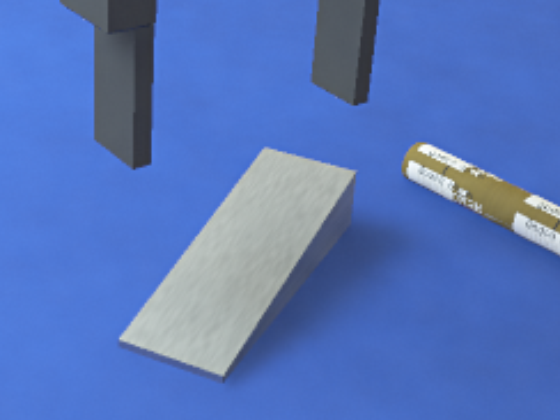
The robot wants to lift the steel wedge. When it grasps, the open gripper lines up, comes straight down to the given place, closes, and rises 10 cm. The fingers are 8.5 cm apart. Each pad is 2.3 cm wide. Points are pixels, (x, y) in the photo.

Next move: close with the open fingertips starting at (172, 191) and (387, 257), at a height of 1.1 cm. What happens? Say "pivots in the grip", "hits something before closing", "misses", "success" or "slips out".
success
